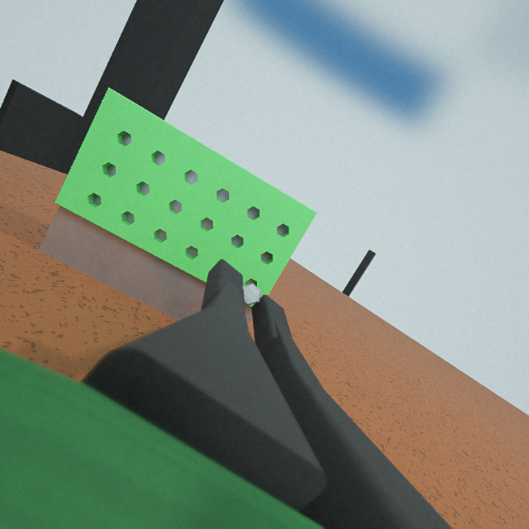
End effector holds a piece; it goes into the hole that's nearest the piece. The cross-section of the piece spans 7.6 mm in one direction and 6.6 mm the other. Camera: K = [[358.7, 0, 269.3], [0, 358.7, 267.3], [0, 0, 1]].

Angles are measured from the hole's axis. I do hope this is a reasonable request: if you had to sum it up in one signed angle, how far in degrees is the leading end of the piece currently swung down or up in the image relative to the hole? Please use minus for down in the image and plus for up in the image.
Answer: -16°

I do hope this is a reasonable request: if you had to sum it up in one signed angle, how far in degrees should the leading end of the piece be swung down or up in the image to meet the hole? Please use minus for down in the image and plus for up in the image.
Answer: +16°

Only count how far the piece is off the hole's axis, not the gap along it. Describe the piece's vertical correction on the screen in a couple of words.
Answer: Move it down

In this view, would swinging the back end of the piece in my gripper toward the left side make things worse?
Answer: Yes

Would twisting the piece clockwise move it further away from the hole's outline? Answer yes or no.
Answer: Yes

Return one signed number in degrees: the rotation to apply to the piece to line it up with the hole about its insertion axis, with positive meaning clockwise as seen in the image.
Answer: -12

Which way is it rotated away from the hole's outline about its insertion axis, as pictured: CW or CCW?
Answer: CW

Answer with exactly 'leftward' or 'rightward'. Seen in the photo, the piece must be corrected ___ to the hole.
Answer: leftward

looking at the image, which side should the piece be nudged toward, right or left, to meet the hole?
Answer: left

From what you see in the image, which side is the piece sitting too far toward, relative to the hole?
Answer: The right
